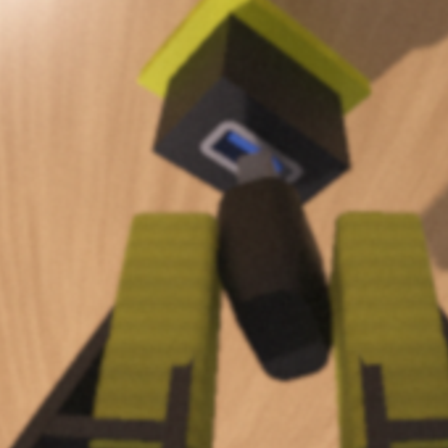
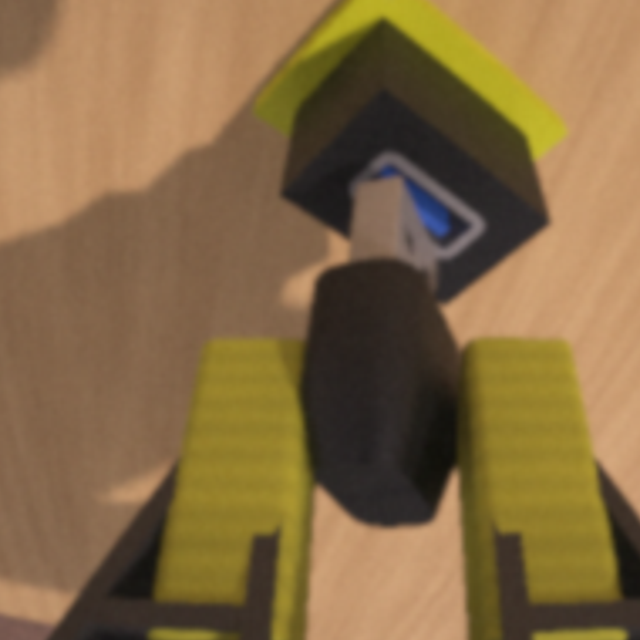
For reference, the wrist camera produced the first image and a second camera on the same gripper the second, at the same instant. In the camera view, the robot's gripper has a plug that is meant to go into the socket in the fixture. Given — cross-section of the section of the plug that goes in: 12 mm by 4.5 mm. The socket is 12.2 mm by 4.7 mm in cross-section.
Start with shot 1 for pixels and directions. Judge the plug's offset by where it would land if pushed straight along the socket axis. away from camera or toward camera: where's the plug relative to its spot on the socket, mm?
away from camera, 1.5 mm
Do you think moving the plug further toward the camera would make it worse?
No
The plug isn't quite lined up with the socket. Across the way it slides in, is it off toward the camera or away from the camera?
away
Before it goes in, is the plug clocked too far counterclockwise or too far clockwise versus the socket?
clockwise
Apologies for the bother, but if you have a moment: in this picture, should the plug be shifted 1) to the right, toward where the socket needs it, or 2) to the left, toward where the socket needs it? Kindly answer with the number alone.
2
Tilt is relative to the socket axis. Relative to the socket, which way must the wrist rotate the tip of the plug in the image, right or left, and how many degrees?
Right, 3 degrees
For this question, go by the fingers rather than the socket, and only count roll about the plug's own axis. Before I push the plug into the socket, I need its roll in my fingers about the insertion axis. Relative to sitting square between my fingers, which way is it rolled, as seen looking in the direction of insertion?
Counterclockwise
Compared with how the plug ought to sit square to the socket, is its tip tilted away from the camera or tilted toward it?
Away from the camera
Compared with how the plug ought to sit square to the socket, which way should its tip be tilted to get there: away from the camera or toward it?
Toward it
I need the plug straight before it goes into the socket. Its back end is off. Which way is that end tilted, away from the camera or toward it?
Toward the camera.
